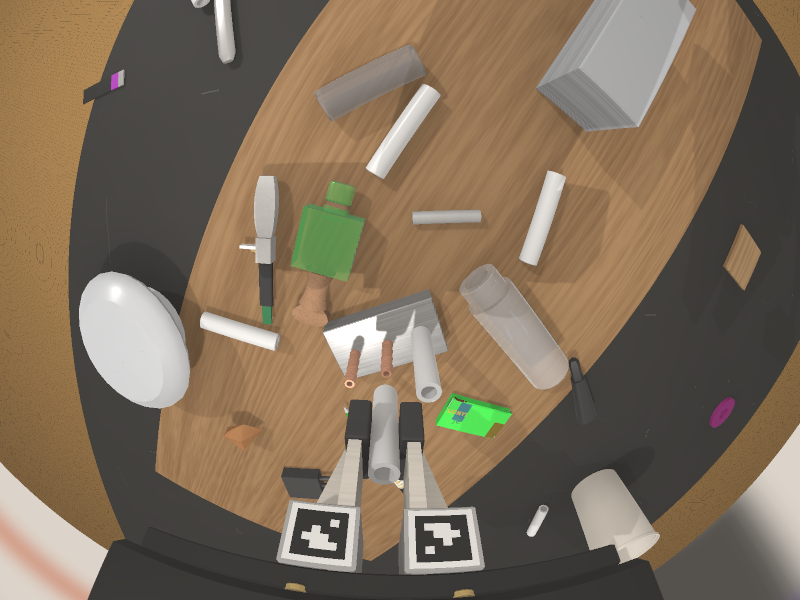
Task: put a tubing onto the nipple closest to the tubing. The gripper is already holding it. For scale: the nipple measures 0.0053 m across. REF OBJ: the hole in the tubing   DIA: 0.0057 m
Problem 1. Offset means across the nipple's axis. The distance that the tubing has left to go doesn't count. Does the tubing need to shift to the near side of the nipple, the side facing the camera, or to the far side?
near
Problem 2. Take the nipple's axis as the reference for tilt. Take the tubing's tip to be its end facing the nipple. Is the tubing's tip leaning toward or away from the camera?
It's leaning away from the camera.
